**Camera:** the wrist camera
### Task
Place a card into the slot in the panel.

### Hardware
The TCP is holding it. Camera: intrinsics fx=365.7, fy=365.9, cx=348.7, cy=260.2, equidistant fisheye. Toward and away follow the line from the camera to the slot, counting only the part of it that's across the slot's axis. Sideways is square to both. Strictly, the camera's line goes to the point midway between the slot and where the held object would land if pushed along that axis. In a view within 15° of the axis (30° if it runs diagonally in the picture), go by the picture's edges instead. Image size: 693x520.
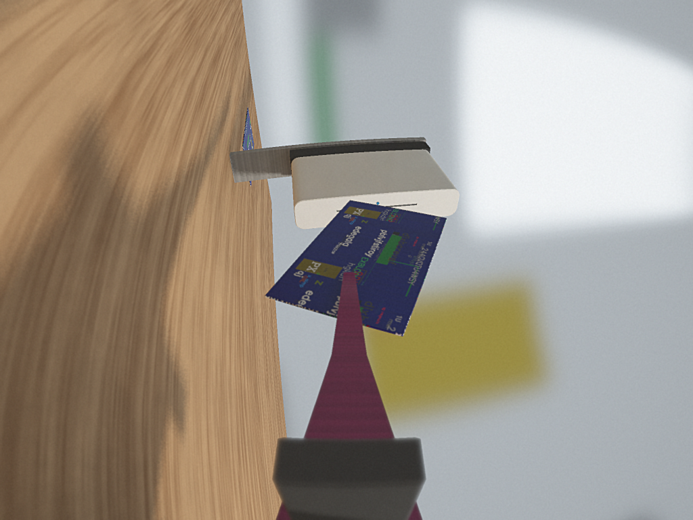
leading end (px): (397, 208)
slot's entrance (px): (377, 207)
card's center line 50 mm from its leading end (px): (364, 260)
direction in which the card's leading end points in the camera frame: [0.38, -0.55, 0.75]
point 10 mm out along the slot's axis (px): (381, 216)
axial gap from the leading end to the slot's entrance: 39.3 mm
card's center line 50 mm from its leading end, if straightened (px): (426, 273)
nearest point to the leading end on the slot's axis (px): (392, 245)
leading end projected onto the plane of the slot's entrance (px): (380, 173)

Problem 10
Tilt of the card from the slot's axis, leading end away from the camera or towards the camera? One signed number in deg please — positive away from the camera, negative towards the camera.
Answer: 19

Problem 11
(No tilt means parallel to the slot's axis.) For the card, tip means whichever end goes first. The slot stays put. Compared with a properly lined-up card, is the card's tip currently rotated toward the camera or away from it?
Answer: The tip is rotated 19° away from the camera.

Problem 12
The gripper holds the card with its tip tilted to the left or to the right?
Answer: The tip is tilted to the right.

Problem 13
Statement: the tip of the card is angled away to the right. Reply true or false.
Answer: true

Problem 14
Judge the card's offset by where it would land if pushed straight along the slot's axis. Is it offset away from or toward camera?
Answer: Toward

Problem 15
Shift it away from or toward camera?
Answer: Away
